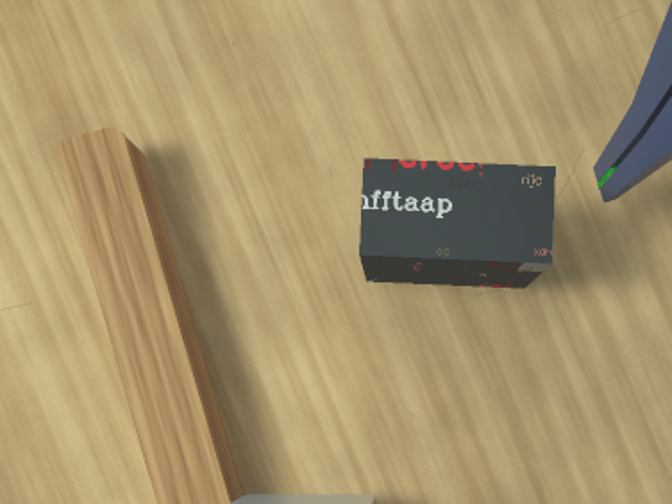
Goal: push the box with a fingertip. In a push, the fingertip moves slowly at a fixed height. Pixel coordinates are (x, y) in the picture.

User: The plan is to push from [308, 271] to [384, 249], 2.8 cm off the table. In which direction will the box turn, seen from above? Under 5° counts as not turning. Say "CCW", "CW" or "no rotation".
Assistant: no rotation
